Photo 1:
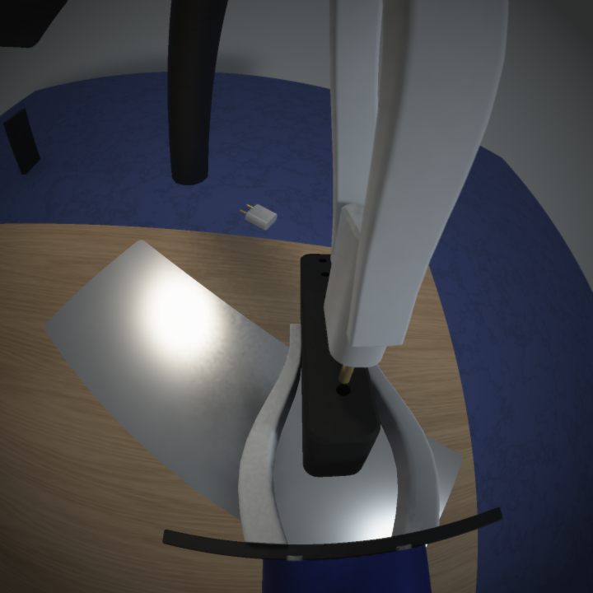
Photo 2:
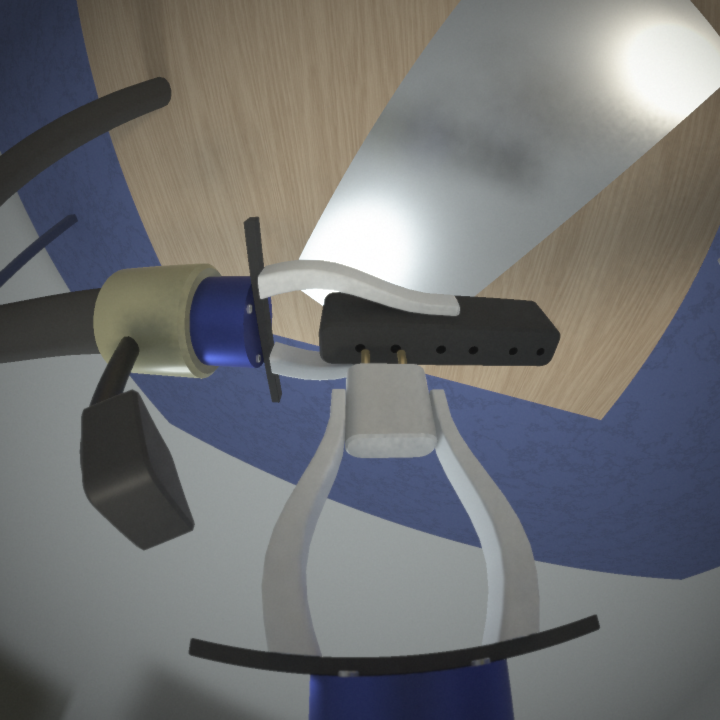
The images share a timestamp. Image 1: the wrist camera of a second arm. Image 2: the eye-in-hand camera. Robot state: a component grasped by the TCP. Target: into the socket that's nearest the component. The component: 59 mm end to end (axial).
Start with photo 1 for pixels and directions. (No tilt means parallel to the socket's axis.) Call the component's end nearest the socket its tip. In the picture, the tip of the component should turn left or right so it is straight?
right
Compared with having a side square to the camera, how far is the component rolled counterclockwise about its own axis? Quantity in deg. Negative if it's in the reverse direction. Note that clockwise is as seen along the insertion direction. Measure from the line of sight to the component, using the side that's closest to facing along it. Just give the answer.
19
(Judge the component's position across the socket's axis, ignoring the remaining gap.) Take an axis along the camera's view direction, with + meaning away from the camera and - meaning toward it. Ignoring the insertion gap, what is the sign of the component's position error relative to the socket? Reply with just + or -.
+
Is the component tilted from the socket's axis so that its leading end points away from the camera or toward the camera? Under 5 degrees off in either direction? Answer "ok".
ok
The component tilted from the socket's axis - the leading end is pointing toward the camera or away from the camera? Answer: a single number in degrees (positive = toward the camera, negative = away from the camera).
2
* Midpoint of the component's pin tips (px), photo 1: [340, 362]
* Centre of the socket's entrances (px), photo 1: [340, 371]
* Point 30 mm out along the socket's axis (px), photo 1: [349, 313]
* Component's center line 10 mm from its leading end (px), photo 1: [346, 344]
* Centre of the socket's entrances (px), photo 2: [378, 348]
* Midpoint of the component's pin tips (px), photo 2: [383, 352]
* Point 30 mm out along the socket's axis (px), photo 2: [381, 386]
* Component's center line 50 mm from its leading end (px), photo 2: [390, 430]
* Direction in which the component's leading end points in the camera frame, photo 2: [-0.01, -0.69, 0.72]
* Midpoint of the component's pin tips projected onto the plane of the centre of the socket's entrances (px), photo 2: [383, 348]
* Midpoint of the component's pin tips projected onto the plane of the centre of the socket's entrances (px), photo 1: [340, 366]
